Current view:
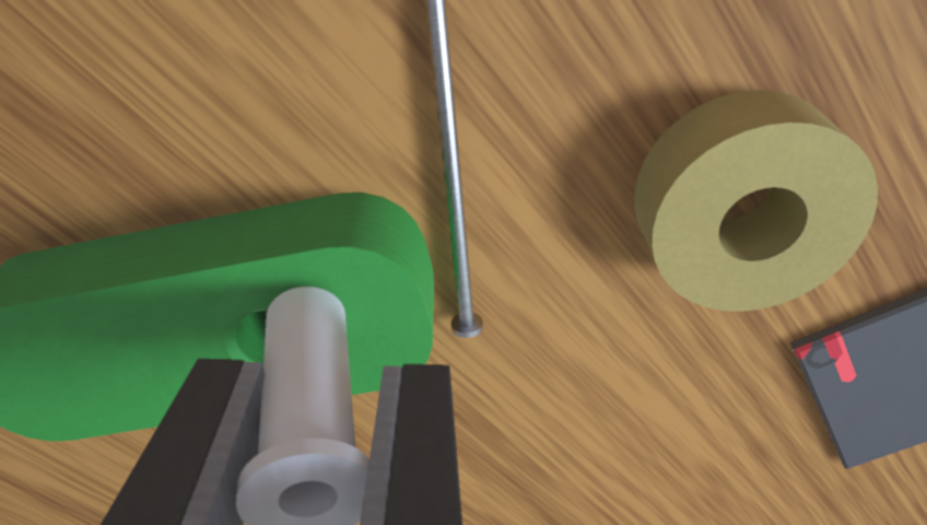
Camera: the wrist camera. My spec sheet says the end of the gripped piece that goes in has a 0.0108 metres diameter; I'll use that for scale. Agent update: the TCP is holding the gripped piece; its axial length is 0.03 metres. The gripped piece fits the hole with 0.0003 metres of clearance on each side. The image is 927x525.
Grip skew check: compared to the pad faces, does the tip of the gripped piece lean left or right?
Left

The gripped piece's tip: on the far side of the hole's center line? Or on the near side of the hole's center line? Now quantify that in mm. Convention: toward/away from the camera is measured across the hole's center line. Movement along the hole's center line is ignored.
7.6 mm to the near side

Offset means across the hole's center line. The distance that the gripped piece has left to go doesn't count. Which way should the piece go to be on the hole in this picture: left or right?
left

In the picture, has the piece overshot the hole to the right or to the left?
It has overshot to the right.

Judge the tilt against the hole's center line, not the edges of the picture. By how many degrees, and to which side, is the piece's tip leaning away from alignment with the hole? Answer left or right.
9 degrees, left

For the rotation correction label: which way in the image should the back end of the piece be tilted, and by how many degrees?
Left, 9°

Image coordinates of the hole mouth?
[272, 345]

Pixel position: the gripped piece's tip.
[306, 317]

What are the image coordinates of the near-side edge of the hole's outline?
[280, 317]

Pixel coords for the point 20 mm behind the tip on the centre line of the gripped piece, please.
[307, 426]

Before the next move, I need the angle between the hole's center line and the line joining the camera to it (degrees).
44

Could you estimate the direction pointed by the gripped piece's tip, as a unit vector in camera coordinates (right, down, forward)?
[-0.19, -0.58, 0.80]

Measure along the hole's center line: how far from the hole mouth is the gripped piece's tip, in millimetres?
1.0 mm

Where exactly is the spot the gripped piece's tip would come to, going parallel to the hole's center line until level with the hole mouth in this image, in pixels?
[307, 312]
